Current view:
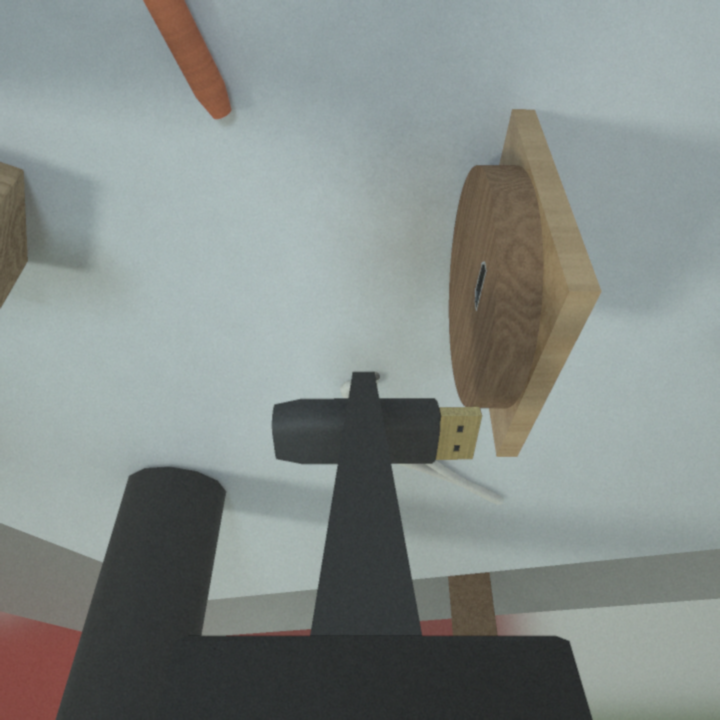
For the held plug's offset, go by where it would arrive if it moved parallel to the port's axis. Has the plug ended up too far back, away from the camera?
No
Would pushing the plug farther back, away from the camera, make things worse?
No
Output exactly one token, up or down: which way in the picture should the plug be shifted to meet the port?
up
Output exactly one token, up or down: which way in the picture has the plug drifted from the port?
down
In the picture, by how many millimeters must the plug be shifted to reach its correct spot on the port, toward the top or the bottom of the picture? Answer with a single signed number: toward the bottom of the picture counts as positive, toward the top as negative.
-36.0 mm
